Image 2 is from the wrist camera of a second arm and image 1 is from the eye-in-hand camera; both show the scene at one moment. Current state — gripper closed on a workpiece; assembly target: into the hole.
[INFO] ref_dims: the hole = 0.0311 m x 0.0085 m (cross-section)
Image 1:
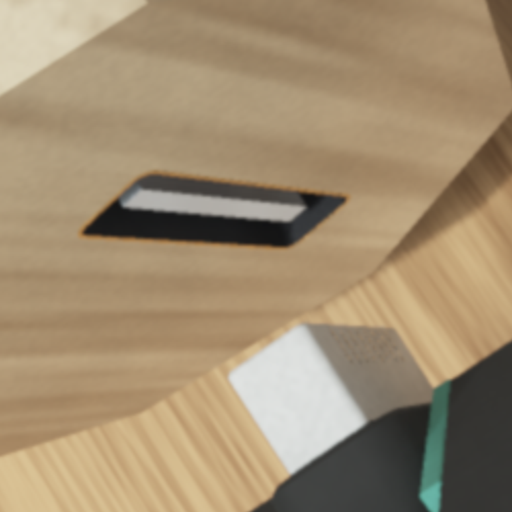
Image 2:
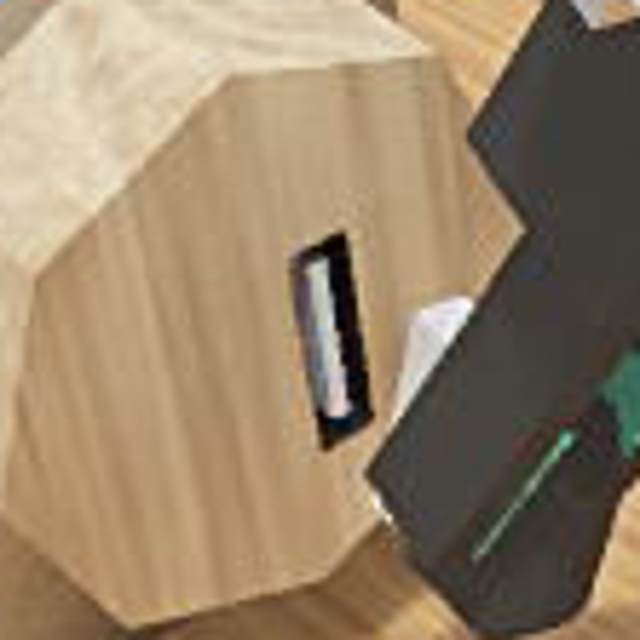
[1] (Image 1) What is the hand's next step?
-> Swing the workpiece's back end 3° left and 7° to the near side, pivoting on its leading end. Twist it 14° counterclockwise, as seen from its back end. Shift the workpiece 1.2 mm left. Then slide it straight in.
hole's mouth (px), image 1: (225, 214)
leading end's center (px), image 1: (318, 348)
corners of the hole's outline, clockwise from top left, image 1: (75, 235), (143, 171), (351, 196), (291, 248)
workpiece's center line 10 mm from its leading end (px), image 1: (381, 445)
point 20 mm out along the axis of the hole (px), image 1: (335, 405)
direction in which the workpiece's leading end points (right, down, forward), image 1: [-0.54, -0.84, 0.04]
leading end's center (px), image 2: (416, 402)
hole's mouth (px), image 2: (333, 344)
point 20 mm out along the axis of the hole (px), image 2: (436, 425)
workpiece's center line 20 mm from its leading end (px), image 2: (523, 504)
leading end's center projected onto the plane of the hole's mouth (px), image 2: (340, 342)
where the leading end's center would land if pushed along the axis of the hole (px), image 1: (237, 207)

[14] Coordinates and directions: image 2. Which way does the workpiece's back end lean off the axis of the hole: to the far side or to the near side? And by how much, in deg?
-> far side, 6°

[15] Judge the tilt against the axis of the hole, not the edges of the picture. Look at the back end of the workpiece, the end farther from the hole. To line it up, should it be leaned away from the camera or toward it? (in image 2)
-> Toward it
